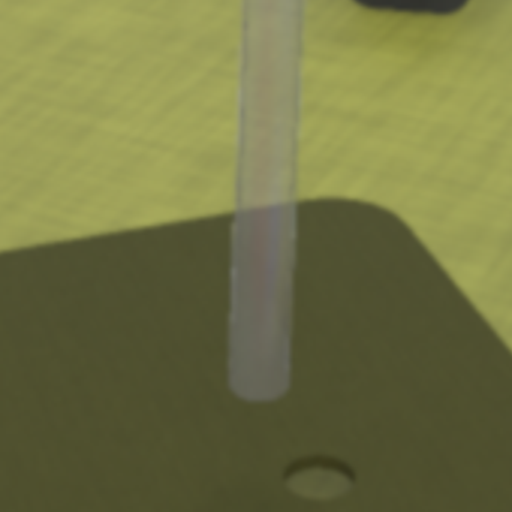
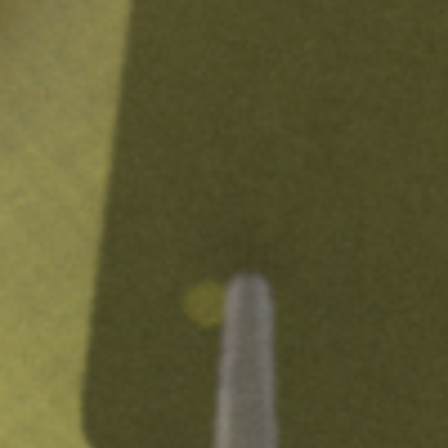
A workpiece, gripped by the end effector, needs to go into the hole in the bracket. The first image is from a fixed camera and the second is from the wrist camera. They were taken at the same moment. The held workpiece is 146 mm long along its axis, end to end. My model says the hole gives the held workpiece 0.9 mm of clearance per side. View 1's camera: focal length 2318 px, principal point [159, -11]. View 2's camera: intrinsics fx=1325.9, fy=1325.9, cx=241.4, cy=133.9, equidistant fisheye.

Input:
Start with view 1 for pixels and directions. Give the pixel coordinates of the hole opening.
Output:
[319, 476]
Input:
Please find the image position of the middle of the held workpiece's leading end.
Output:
[258, 384]
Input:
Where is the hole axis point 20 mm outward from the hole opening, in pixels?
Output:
[321, 343]
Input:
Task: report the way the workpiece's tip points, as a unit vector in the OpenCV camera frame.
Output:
[-0.02, 0.91, 0.41]
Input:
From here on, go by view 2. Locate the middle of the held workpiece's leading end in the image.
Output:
[248, 295]
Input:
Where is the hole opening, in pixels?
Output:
[209, 306]
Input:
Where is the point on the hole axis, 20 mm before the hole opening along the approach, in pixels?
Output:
[206, 336]
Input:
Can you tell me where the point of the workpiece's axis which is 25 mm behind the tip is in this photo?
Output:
[247, 339]
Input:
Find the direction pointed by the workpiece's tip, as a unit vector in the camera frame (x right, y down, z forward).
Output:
[0.01, -0.16, 0.99]
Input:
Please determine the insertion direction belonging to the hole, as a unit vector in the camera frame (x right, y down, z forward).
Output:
[0.00, -0.13, 0.99]
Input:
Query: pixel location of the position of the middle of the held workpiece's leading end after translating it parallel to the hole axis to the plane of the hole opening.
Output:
[248, 280]
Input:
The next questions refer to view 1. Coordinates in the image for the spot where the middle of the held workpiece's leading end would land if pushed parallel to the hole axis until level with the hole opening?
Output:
[257, 457]
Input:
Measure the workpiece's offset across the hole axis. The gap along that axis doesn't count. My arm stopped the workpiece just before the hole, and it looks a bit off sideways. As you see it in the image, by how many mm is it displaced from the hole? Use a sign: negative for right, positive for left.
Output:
+7.9 mm
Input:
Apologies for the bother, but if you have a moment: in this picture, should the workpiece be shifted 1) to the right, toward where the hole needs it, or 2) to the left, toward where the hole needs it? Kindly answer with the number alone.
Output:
1
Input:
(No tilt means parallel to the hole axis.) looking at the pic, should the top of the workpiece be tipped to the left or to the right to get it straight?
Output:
left
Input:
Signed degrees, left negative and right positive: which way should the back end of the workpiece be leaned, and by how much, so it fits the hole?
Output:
-1.8°
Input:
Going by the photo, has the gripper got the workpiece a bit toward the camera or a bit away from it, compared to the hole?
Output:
A bit away from the camera, 4.0 mm.
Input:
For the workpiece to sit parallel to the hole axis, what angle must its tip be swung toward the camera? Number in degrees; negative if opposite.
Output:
-0.3
